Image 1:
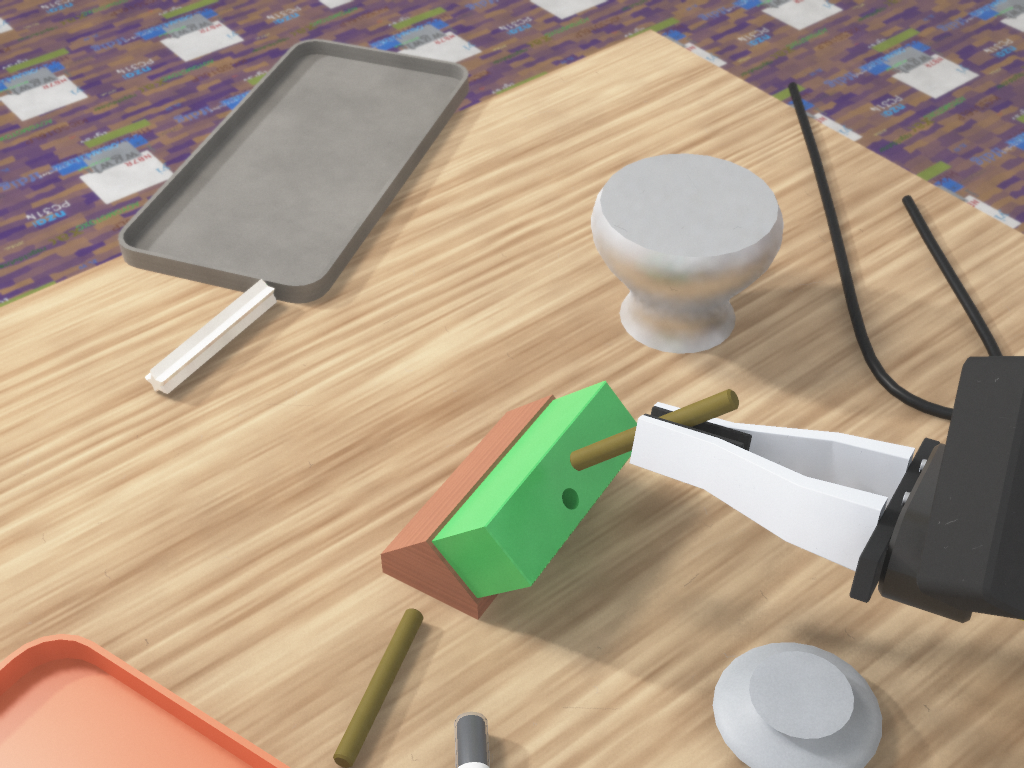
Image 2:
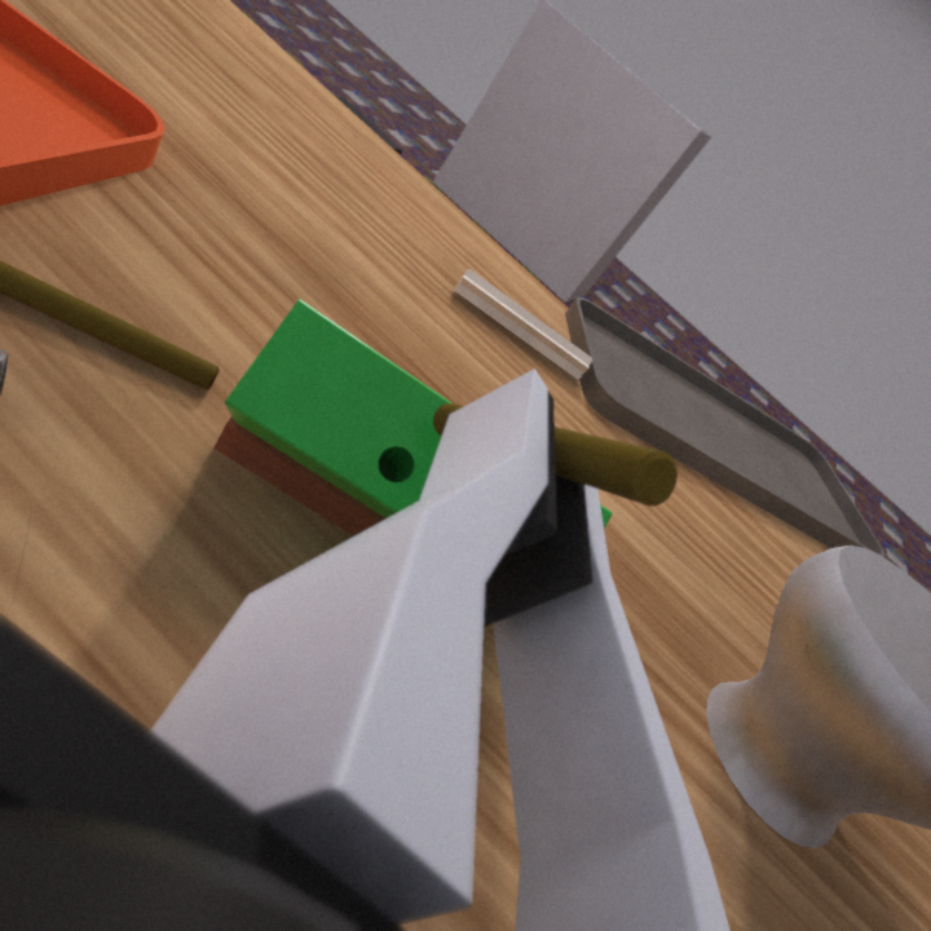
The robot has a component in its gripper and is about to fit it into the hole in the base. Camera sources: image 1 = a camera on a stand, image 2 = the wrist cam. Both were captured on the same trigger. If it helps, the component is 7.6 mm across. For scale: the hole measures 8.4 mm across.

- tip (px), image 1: (574, 462)
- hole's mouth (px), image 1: (570, 498)
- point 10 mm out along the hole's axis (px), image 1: (587, 493)
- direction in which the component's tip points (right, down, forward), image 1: [-0.79, 0.35, 0.50]
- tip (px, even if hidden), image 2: (447, 420)
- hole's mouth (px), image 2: (396, 464)
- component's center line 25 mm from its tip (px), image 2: (502, 435)
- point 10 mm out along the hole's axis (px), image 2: (402, 460)
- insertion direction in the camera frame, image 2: [-0.24, 0.08, 0.97]
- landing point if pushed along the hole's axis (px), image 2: (437, 426)
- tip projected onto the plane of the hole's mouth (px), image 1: (555, 468)
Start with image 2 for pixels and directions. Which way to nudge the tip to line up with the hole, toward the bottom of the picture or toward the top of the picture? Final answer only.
down
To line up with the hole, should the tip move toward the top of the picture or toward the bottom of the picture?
down
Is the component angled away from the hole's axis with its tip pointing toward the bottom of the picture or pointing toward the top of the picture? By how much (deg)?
14° up
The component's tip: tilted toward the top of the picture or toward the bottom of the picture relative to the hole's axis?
up
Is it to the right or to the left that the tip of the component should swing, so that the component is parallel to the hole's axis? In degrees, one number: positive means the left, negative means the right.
-13
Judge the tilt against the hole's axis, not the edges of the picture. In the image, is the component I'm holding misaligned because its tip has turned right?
No
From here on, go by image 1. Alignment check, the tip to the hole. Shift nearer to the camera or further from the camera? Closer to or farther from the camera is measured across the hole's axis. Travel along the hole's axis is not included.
further
